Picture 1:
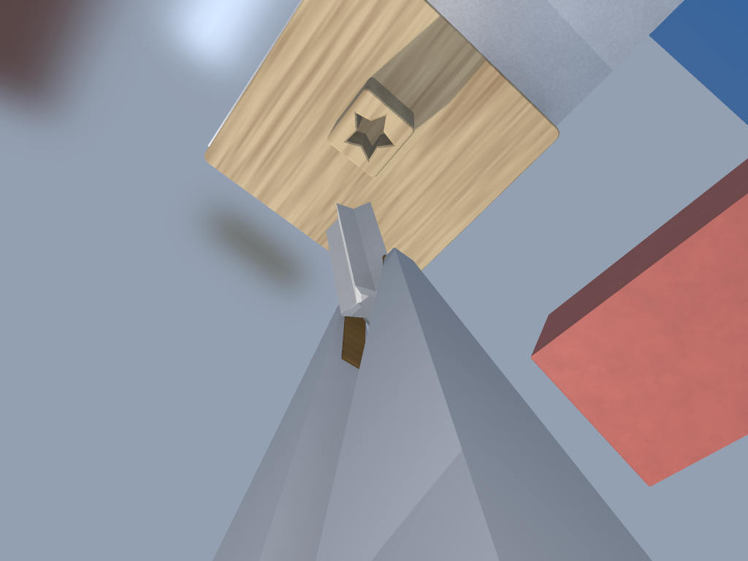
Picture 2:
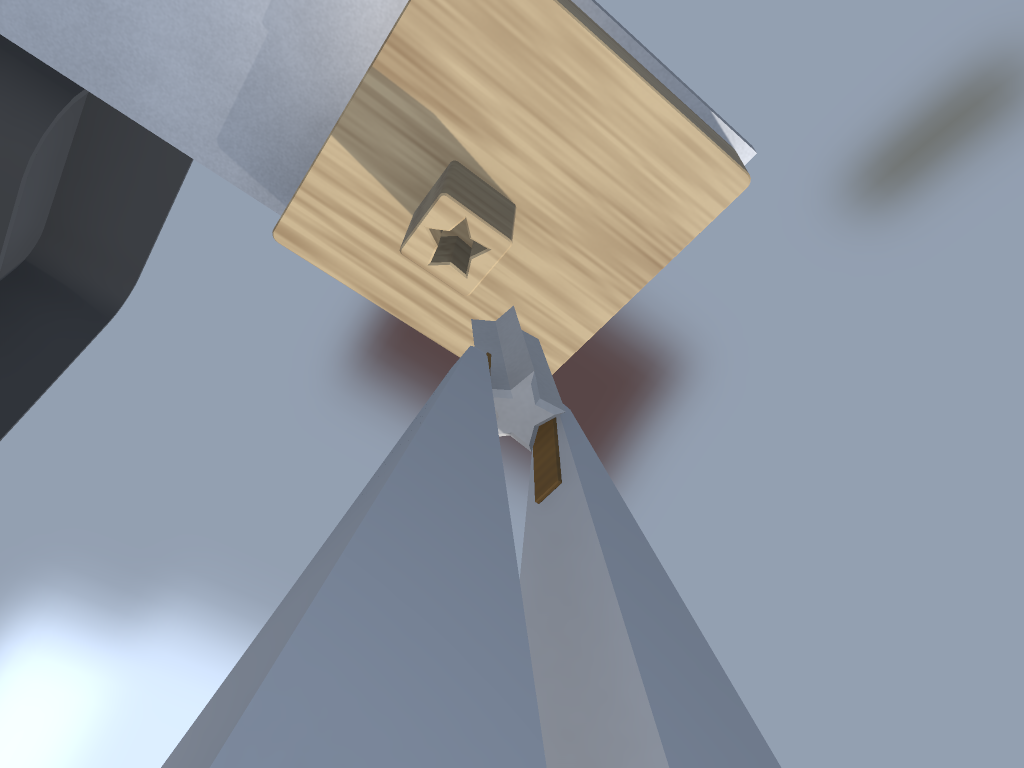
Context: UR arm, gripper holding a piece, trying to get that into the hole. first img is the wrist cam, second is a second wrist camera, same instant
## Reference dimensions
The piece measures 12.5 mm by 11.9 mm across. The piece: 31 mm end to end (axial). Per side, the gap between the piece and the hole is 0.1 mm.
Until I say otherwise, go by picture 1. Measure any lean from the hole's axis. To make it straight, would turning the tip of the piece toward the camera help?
No
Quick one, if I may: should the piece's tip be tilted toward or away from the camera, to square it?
Away
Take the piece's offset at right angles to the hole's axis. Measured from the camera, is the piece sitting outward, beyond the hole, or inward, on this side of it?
Outward
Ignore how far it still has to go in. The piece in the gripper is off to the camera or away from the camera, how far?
Away from the camera, 11.7 mm.
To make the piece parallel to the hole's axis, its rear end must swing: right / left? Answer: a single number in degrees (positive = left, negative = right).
16
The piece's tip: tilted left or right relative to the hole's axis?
Left
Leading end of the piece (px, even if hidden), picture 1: (352, 220)
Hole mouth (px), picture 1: (370, 135)
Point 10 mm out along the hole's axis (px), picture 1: (367, 145)
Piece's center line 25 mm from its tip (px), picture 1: (370, 289)
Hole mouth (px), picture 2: (455, 247)
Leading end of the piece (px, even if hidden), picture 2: (501, 338)
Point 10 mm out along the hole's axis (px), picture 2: (449, 271)
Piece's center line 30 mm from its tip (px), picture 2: (518, 413)
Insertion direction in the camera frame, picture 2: [0.05, -0.62, 0.78]
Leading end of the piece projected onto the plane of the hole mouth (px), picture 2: (510, 256)
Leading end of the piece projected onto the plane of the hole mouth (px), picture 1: (363, 176)
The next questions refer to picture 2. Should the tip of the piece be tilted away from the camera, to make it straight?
No
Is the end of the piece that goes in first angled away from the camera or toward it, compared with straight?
away
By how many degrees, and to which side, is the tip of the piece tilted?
5° to the left
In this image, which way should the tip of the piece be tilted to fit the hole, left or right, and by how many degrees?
Right, 5 degrees
